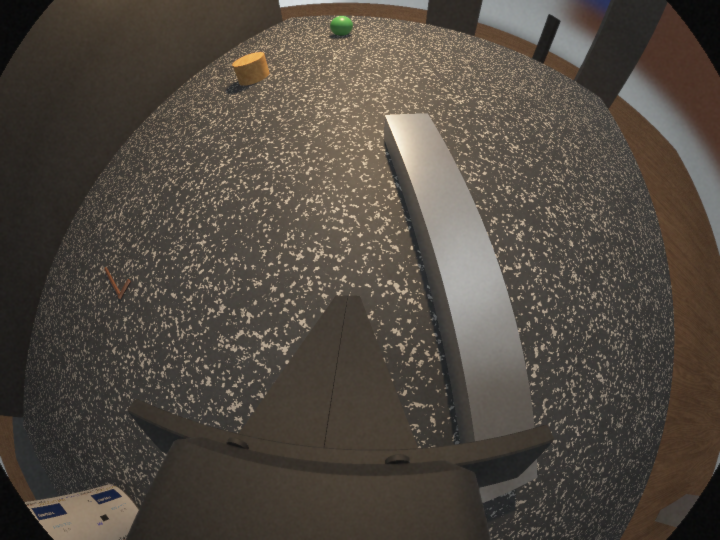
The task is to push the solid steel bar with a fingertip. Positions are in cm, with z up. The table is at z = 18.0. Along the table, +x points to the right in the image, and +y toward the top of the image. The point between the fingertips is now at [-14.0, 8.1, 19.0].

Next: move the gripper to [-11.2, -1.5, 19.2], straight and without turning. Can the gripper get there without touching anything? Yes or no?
Yes
